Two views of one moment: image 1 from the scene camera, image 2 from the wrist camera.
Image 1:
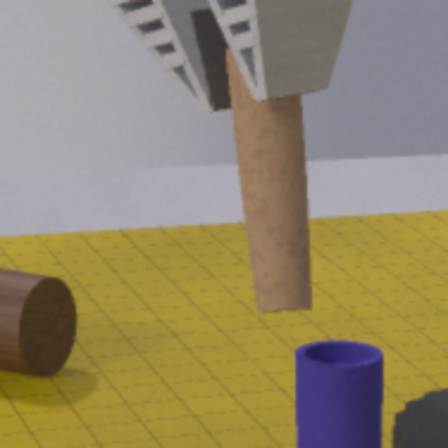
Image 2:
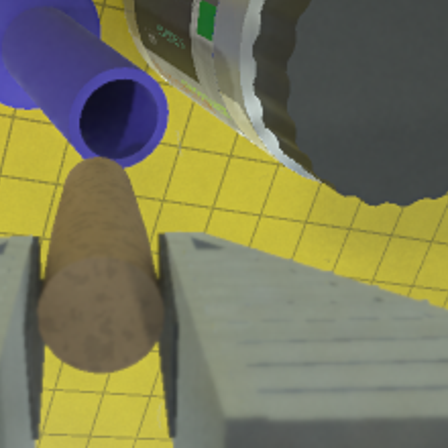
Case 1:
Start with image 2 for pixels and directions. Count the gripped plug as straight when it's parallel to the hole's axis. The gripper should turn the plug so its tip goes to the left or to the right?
So the tip goes to the left.
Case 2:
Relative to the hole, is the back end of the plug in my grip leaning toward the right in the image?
No
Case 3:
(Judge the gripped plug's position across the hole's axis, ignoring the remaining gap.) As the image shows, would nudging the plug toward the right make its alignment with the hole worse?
No
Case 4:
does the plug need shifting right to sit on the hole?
yes
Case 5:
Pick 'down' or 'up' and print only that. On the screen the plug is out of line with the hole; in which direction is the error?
down
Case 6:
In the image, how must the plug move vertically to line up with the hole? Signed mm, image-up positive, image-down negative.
+7.7 mm
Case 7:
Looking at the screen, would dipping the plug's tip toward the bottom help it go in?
No
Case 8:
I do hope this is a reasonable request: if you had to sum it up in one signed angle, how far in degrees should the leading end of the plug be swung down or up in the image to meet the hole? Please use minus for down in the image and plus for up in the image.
+6°
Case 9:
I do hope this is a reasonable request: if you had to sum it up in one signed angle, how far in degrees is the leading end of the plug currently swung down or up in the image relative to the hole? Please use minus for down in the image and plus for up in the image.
-6°
